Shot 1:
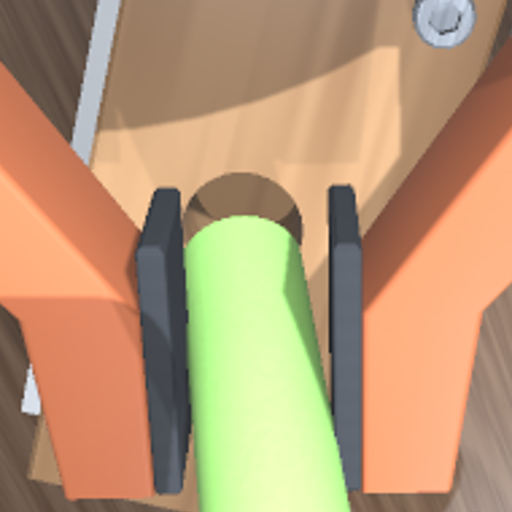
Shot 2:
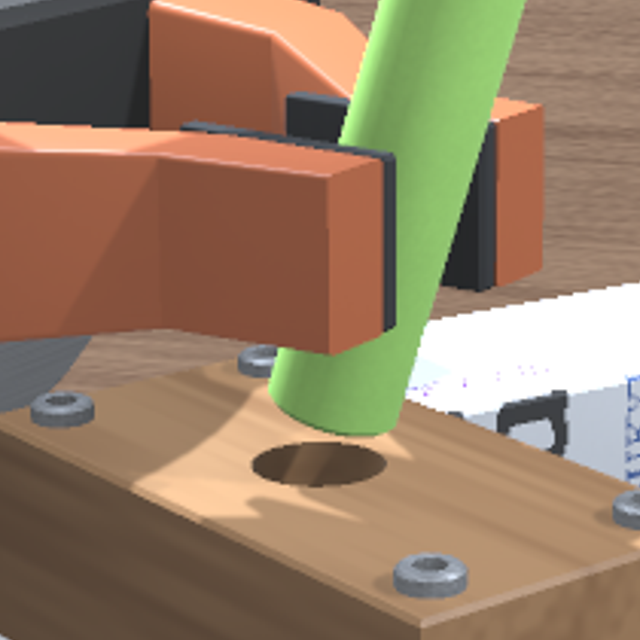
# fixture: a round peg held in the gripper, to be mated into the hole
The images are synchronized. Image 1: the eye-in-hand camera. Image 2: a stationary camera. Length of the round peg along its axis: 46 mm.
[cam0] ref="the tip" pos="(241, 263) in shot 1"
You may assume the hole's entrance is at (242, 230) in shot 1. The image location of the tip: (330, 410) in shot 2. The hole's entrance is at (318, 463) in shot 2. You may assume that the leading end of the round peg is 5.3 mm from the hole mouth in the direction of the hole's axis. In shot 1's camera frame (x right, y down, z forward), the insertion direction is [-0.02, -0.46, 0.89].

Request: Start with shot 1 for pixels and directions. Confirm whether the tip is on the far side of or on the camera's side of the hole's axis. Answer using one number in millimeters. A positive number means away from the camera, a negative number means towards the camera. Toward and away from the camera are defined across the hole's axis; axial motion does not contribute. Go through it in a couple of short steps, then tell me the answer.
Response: Shot 1: tip at (241, 263), hole at (242, 230)
Shot 2: tip at (330, 410), hole at (318, 463)
Let g be the gap along the axis, d the offset away from shot 1's camera, and s the offset to the right in shot 1
s ≈ 0.2 mm
In shot 1 it looks 3.1 mm out along the axis: 0.35 g + 0.94 d = 3.1
In shot 2 it looks 4.7 mm out along the axis: 0.94 g - 0.23 d + 0.24 s = 4.7
Solving: g = 5.3 mm, d = 1.3 mm
Final answer: +1.3
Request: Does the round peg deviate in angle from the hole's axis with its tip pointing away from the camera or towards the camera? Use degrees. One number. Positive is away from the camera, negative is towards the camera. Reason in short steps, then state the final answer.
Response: If it were straight, the round peg would be seen about 22° from end-on
It's seen about 37° from end-on
Its rear end leans 37 - 22 = 15° away from the camera, so its tip points towards the camera
Final answer: -15
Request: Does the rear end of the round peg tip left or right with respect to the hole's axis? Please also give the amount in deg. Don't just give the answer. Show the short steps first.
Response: Tip at (241, 263)
30 mm back along its center line: (270, 484)
If it were straight, that would be at (227, 405)
The difference has a component of 52.5 px right
At about 12.6 px/mm, that's 52.5 / 12.6 = 4.2 mm
Its rear end leans asin(4.2 / 30) = 8° that way, so its tip points left
Final answer: 8° right
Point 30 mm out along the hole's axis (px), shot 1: (229, 360)
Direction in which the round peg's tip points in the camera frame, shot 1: [-0.13, -0.68, 0.72]
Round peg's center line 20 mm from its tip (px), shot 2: (391, 206)
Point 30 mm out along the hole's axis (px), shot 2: (315, 139)
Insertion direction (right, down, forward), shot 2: [0.00, 0.97, 0.25]
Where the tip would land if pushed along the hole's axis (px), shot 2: (331, 466)
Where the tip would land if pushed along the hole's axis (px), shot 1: (243, 243)
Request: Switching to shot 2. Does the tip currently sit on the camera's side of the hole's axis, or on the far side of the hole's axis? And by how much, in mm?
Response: 0.8 mm to the camera's side
